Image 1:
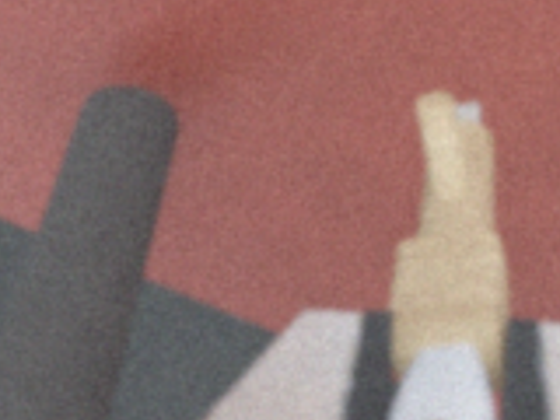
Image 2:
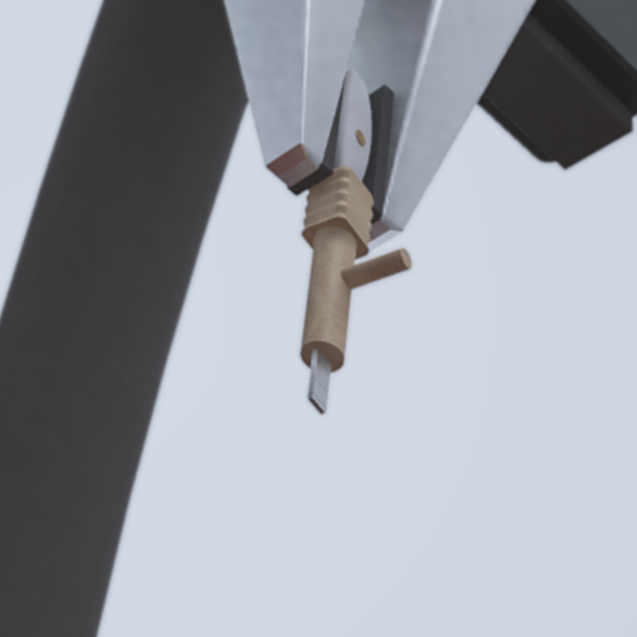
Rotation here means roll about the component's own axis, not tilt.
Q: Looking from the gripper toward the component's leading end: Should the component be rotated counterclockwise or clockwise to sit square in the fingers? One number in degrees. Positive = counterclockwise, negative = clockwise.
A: -12

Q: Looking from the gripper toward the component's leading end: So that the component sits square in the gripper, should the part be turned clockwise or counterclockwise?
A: clockwise

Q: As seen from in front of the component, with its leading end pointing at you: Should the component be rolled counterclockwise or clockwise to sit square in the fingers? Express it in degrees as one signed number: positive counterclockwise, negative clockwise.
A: 12
